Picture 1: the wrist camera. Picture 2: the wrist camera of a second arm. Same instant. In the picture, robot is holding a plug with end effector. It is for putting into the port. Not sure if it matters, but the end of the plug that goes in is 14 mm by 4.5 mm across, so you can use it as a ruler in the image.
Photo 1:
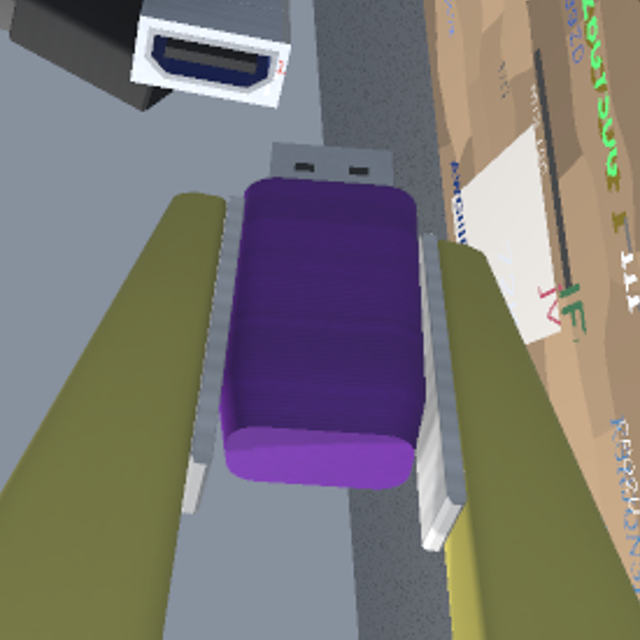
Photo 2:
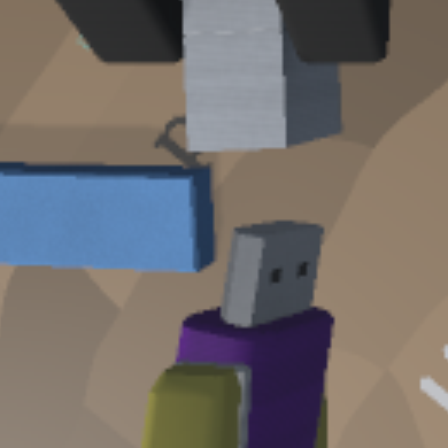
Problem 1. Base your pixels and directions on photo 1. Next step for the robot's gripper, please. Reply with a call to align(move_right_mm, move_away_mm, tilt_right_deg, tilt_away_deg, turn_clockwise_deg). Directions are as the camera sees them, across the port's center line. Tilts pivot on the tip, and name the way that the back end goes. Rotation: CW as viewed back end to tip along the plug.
align(-14.3, -7.9, 4, -10, 9)
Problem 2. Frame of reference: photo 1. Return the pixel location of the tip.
(331, 159)
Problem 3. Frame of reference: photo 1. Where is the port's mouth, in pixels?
(210, 63)
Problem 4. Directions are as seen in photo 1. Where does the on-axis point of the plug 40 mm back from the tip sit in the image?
(319, 451)
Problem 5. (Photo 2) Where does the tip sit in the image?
(276, 227)
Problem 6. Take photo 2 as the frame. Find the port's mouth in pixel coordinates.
(270, 141)
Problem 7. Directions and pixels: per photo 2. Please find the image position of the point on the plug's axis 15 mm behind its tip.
(253, 373)
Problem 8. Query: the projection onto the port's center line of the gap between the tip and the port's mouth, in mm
10 mm
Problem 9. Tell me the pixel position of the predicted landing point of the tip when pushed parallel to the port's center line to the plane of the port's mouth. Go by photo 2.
(272, 132)
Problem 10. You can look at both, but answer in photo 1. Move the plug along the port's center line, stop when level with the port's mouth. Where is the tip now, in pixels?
(326, 120)
